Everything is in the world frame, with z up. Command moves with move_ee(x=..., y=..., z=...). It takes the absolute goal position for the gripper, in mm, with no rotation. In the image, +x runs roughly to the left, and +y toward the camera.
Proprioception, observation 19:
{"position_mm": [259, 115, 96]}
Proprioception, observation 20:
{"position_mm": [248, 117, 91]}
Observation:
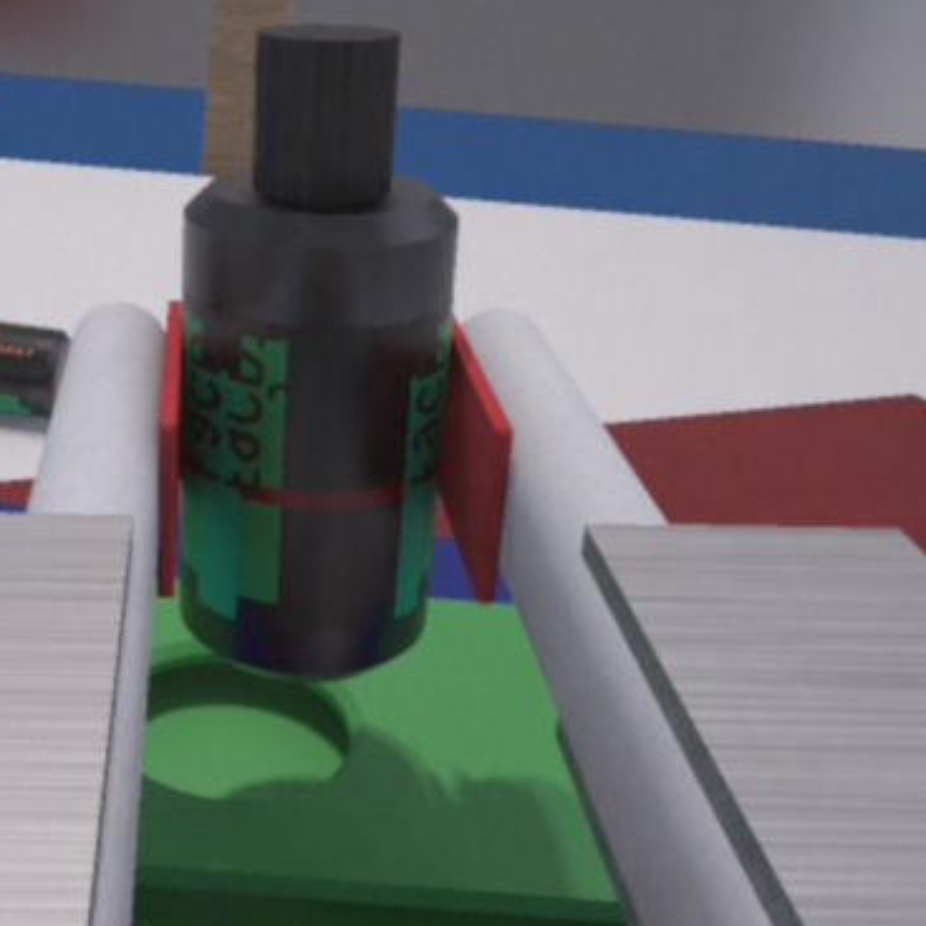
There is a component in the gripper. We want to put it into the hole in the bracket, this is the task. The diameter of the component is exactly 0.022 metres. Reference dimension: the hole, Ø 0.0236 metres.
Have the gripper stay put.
move_ee(x=248, y=117, z=91)
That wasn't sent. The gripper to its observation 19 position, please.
move_ee(x=259, y=115, z=96)
